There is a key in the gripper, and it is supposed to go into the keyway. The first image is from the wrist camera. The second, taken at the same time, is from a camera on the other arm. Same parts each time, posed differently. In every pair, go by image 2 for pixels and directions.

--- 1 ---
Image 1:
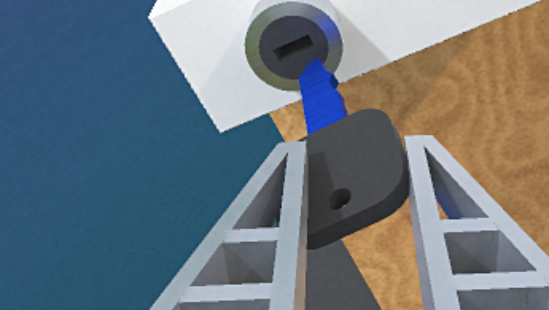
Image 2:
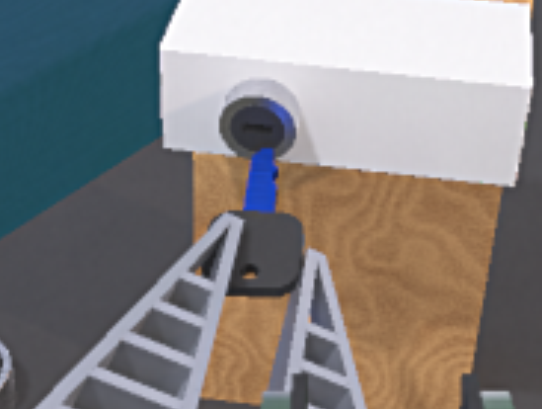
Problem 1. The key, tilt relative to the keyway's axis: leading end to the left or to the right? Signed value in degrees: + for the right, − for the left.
-5
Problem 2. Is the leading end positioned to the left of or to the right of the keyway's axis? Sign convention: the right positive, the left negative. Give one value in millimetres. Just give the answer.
4.0
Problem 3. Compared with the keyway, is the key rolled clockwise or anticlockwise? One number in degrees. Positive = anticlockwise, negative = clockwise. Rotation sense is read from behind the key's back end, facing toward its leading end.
4
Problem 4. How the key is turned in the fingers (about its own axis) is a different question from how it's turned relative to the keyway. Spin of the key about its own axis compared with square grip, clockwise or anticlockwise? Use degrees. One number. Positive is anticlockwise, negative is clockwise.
25
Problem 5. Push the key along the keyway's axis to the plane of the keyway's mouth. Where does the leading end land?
(271, 142)

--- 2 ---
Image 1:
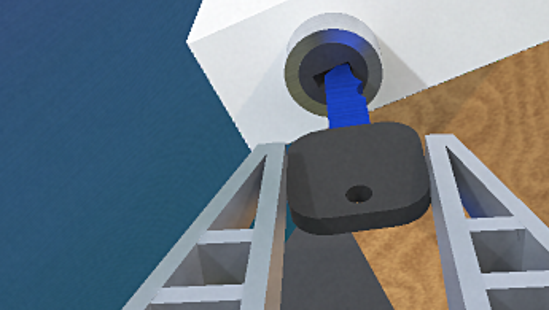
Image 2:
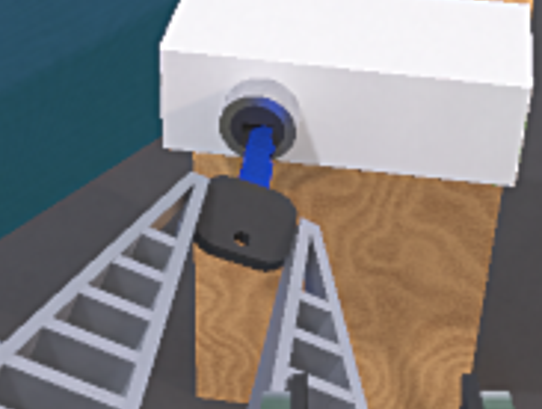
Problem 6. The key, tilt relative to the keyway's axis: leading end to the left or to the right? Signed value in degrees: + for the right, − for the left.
-2
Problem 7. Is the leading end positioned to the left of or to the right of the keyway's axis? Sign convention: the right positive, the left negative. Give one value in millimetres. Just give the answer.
2.1
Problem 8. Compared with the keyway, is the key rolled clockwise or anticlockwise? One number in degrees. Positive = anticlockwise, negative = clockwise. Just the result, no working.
-17
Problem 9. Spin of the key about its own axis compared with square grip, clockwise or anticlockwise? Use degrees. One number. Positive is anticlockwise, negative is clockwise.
4
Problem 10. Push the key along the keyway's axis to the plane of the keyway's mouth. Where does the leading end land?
(266, 129)
